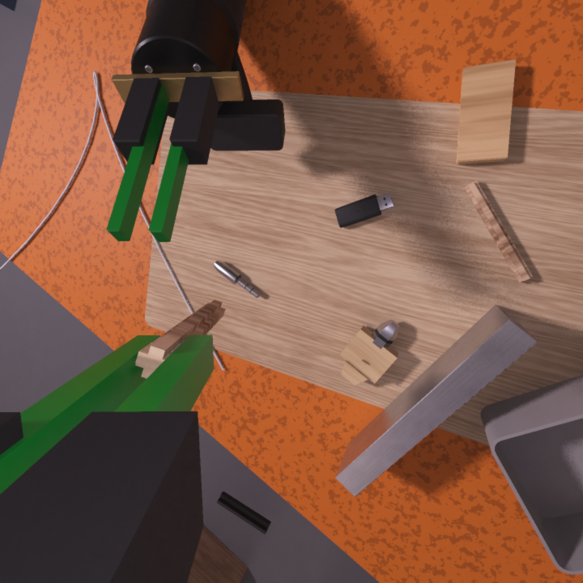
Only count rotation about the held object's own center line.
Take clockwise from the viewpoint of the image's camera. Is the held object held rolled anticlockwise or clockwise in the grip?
clockwise
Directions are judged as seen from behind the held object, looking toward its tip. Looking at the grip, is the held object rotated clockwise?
yes
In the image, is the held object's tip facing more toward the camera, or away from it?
away
